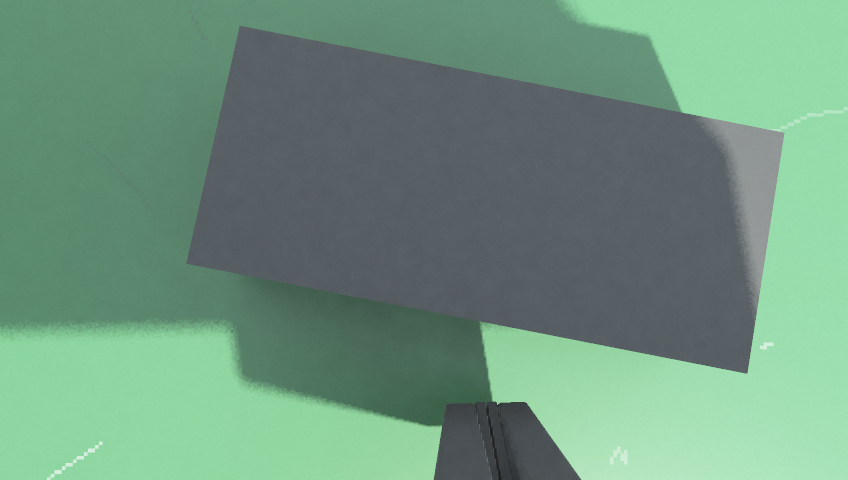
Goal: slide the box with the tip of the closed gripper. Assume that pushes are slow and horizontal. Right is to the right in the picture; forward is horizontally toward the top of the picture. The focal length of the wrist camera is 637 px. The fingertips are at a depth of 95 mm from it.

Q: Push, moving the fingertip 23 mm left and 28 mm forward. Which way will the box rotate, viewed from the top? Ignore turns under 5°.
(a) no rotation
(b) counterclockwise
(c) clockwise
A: c
